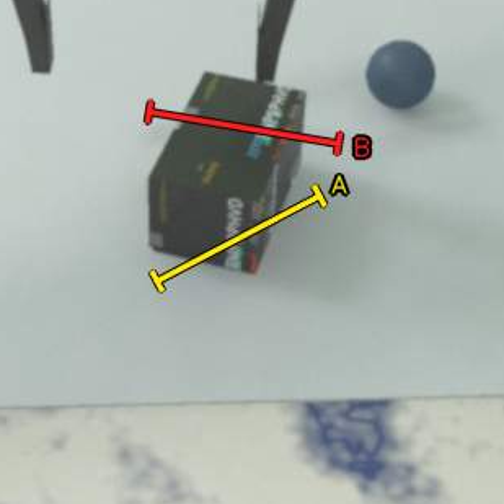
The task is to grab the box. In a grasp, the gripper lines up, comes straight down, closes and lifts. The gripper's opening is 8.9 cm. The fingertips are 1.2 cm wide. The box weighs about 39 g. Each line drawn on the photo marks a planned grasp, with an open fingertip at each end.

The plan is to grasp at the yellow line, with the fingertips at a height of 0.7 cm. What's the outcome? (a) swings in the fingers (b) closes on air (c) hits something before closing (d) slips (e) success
d
